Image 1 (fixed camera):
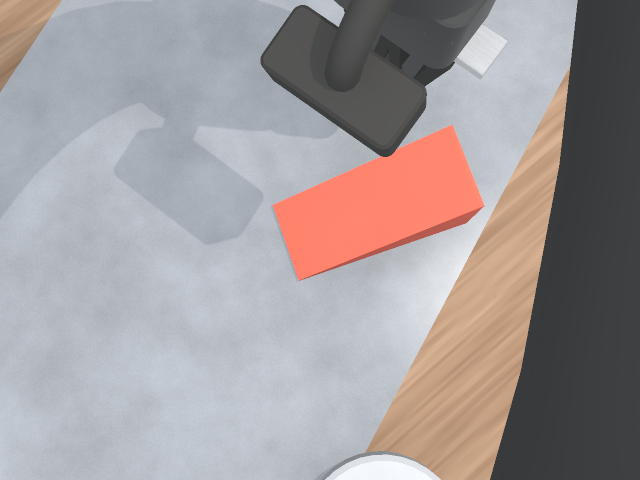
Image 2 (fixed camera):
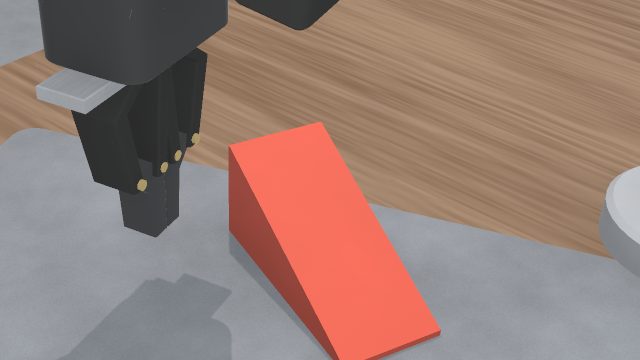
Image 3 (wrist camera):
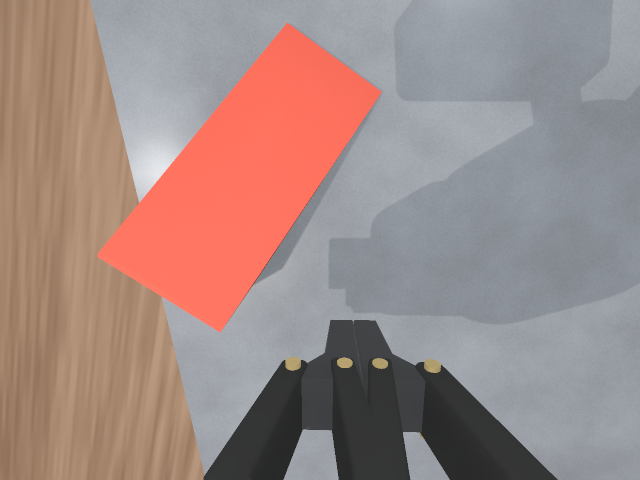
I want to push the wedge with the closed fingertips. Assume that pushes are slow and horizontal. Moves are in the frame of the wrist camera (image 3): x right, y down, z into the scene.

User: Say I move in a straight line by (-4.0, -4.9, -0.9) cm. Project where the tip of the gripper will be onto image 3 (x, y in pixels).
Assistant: (249, 216)

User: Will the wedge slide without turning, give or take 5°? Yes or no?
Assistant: Yes
